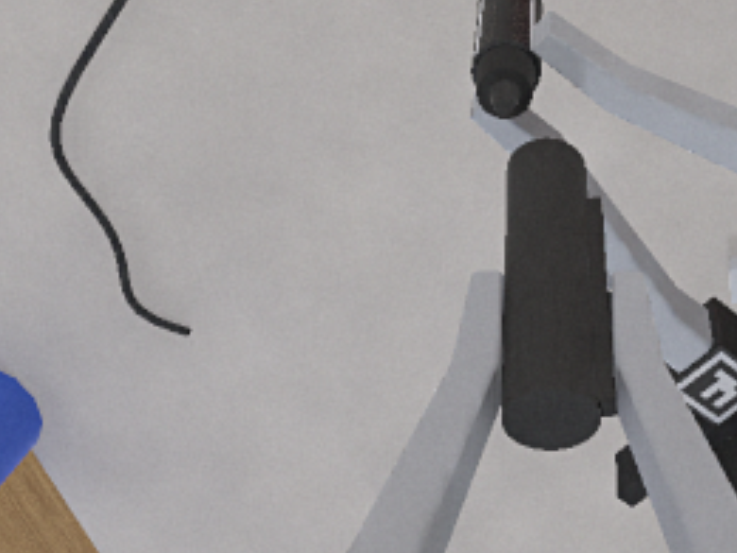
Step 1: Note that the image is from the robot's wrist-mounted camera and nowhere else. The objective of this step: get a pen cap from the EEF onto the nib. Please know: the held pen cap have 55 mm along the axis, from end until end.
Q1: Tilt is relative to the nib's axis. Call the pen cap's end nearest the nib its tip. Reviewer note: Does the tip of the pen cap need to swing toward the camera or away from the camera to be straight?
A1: The tip needs to swing 7° away from the camera.

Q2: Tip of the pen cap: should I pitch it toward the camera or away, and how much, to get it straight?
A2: Away, 7°

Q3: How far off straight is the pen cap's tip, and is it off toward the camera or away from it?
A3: 7°, toward the camera

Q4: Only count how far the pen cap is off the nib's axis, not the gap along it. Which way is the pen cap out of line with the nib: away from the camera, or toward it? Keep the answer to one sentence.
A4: It is out of line away from the camera.

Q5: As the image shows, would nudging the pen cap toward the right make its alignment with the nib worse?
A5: Yes
